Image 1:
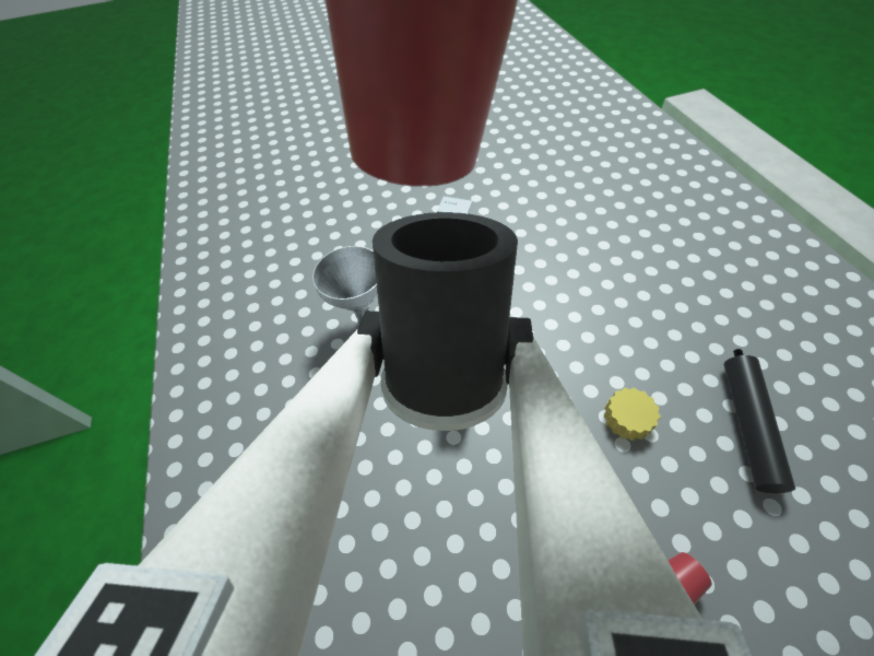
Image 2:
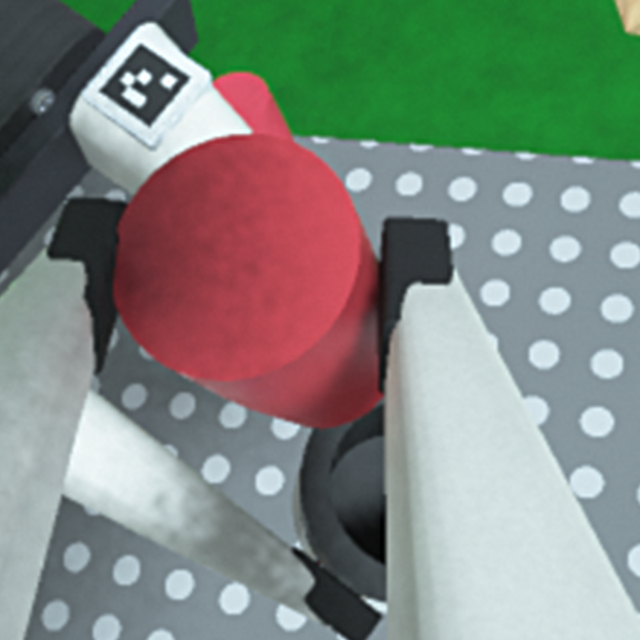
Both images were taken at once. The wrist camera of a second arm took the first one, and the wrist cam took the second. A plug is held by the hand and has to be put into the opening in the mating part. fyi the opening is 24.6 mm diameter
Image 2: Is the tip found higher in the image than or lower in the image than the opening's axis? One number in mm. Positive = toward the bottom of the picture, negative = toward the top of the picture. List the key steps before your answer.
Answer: Tip at (321, 349), opening at (415, 483)
Gap along the axis ≈ 22.9 mm
Pushed straight in, it lands at (319, 381)
Its miss has a component of 103.1 px toward the top of the picture
Scale that way ≈ 6.88 px/mm
Offset = 103.1 / 6.88 = 15.0 mm
Answer: -15.0

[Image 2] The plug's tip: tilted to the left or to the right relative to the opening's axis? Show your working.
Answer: Tip at (321, 349)
30 mm back along its center line: (258, 282)
If it were straight, that would be at (325, 291)
The difference has a component of 66.7 px to the left
At about 9.48 px/mm, that's 66.7 / 9.48 = 7.0 mm
Its tail end leans asin(7.0 / 30) = 13° that way, so its tip points to the right
Answer: Right

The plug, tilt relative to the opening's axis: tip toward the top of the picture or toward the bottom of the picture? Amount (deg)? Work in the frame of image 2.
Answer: Down, 3 degrees
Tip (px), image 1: (414, 153)
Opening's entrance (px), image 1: (444, 237)
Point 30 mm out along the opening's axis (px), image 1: (445, 89)
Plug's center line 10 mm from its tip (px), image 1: (417, 87)
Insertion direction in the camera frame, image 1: [0.01, 0.82, 0.57]
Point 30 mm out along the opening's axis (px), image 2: (437, 459)
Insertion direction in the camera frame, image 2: [0.06, 0.30, 0.95]
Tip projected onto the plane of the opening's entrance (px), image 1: (418, 278)
